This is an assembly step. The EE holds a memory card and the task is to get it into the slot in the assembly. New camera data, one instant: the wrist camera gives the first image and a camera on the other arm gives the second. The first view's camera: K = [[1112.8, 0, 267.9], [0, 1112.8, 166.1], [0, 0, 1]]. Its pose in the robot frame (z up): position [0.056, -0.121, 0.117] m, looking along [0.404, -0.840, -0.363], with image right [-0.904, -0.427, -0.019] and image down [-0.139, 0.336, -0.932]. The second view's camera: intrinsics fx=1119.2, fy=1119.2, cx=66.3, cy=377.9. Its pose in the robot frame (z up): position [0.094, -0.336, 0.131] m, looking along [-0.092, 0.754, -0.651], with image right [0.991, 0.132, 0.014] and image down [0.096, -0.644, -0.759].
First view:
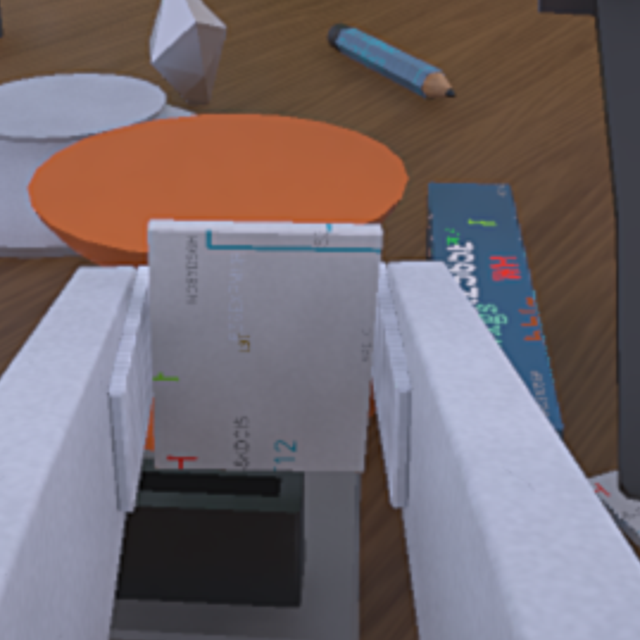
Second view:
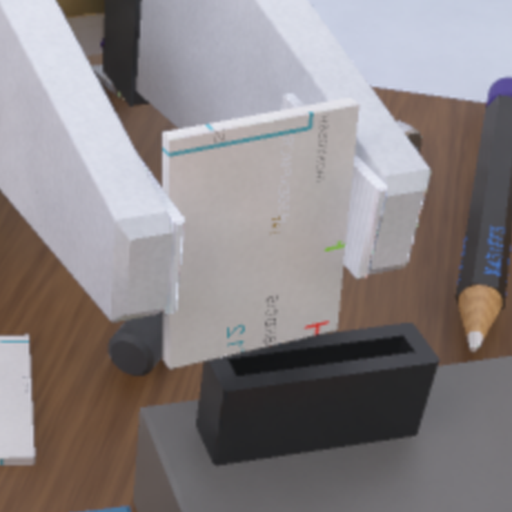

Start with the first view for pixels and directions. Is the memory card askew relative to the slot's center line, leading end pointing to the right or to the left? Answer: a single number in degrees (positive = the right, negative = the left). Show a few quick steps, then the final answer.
Leading end at (259,464)
30 mm back along its center line: (264,243)
If it were straight, that would be at (253,229)
The difference has a component of 9.7 px to the right
At about 9.5 px/mm, that's 9.7 / 9.5 = 1.0 mm
Its upper end leans asin(1.0 / 30) = 2° that way, so its leading end points to the left
So: -2
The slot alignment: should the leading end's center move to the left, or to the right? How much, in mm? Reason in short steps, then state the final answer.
Leading end at (259,464), slot at (172,482)
Gap along the axis ≈ 3.1 mm
Pushed straight in, it lands at (259,487)
Its miss has a component of 87.2 px to the right
Scale that way ≈ 8.51 px/mm
Offset = 87.2 / 8.51 = 10.2 mm
So: Left, 10.2 mm
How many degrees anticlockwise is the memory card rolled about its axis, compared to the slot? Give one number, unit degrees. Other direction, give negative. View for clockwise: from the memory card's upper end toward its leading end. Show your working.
Across its leading end, its midline runs from (155,463) to (362,466)
Matched to the slot, that would run from (157,456) to (362,473)
So it's rolled about 5° anticlockwise
So: 5
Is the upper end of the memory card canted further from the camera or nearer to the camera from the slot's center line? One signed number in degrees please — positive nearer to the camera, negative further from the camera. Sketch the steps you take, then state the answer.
If it were straight, the memory card would be seen about 54° from end-on
It's seen about 48° from end-on
Its upper end leans 54 - 48 = 6° nearer to the camera, so its leading end points further from the camera
So: 6
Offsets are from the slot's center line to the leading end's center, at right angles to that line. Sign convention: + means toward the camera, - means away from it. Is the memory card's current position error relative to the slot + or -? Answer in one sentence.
The error is +.
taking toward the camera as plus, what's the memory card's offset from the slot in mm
+1.9 mm
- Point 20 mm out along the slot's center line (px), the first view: (163,333)
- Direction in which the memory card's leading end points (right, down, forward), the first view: [-0.02, 0.89, 0.46]
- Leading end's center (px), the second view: (251,346)
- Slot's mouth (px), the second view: (322,355)
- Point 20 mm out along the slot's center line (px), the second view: (348,230)
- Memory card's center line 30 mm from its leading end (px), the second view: (261,133)
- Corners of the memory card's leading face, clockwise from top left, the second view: (163,361), (329,323), (336,330), (169,370)
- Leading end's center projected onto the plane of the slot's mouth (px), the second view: (248,364)
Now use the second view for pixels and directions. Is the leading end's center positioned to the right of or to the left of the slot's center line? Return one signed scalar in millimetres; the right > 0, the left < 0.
-9.4
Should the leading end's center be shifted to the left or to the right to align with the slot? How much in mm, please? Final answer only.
Right, 9.4 mm
